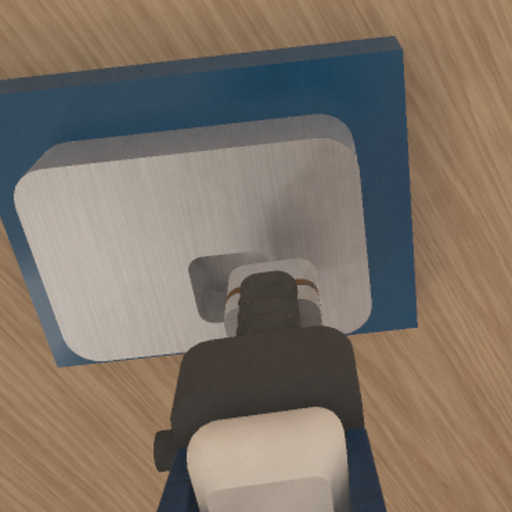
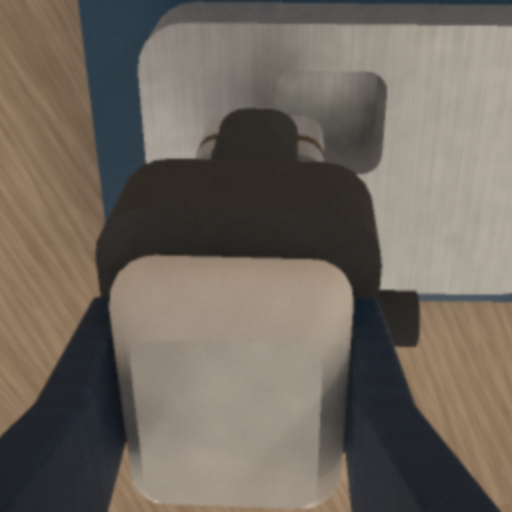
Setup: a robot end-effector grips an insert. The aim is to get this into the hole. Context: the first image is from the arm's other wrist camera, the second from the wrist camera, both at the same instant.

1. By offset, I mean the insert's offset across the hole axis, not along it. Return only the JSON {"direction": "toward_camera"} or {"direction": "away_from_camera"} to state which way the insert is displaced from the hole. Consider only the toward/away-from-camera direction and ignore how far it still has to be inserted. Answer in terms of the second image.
{"direction": "away_from_camera"}
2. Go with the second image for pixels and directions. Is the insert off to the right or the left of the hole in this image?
The left
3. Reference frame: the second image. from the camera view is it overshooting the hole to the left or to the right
to the left
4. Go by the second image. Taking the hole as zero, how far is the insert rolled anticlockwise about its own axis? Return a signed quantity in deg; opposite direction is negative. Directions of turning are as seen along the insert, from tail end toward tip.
0
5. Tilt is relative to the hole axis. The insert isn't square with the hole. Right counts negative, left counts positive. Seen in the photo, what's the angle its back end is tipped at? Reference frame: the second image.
2°
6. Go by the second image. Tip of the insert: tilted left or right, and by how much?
Right by 2°
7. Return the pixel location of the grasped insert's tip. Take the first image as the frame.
(276, 295)
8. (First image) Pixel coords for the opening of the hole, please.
(233, 288)
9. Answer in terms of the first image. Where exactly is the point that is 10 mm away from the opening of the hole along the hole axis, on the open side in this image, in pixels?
(230, 306)
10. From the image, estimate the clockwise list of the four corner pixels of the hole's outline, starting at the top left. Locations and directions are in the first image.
(185, 258), (267, 249), (279, 316), (201, 324)
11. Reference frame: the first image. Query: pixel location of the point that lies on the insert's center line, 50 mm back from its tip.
(276, 423)
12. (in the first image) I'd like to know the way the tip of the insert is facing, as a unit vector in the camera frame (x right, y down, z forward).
[-0.08, -0.44, 0.90]
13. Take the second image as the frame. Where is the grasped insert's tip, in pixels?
(264, 167)
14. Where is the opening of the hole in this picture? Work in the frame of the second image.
(329, 124)
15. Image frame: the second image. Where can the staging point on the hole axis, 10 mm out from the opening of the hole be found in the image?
(332, 141)
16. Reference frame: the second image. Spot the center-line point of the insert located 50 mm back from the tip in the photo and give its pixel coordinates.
(246, 301)
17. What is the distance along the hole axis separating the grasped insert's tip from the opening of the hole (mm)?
13.7 mm
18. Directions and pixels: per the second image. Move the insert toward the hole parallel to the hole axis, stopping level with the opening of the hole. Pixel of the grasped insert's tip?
(265, 142)
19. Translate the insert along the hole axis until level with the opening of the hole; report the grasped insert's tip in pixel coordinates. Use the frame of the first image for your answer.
(277, 270)
